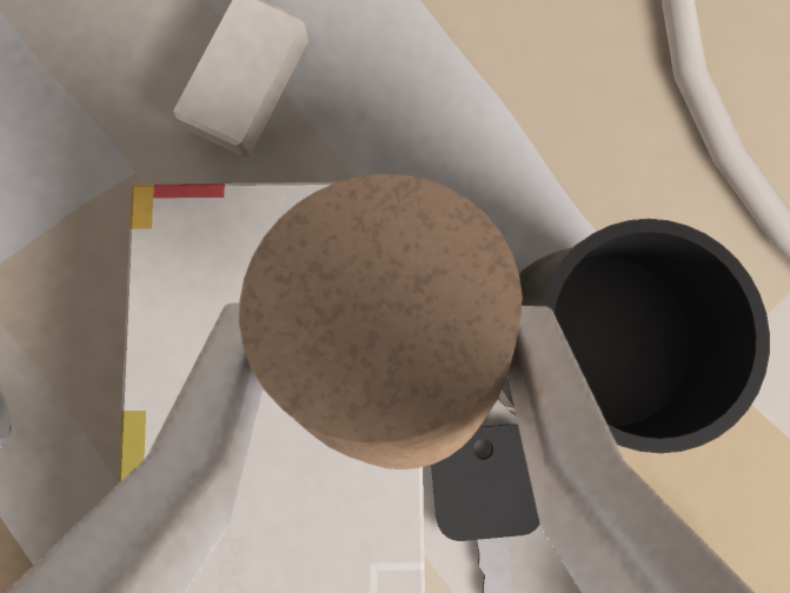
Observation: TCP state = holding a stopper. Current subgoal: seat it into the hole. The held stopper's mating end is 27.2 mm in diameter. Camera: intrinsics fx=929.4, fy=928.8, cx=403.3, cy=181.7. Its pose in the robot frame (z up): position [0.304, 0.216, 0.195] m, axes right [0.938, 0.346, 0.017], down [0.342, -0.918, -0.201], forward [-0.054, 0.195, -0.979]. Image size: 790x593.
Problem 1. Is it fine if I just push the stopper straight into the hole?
No. Tilt the stopper's back end 6° to the right and 16° toward the bottom of the picture, pivoting on its leading end. Shift the stopper 34.7 mm to the right and 5.9 mm toward the top of the picture. Then slide it straight in.
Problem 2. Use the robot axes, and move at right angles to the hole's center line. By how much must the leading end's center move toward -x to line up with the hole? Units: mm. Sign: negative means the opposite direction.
-30.5
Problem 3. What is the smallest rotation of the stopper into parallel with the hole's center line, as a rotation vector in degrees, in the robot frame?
[13, 11, 0]
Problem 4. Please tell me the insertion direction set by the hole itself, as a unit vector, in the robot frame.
[0.00, 0.00, -1.00]
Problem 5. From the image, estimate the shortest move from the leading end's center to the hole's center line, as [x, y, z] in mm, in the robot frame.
[30.5, 17.5, 0.0]
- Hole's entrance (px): (654, 333)
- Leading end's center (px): (402, 377)
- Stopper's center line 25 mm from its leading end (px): (382, 310)
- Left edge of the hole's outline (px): (552, 332)
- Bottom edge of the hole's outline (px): (660, 438)
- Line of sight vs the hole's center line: 16°
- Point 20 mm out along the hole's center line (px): (703, 325)
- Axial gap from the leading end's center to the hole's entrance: 6.7 mm
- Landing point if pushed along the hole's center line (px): (402, 376)
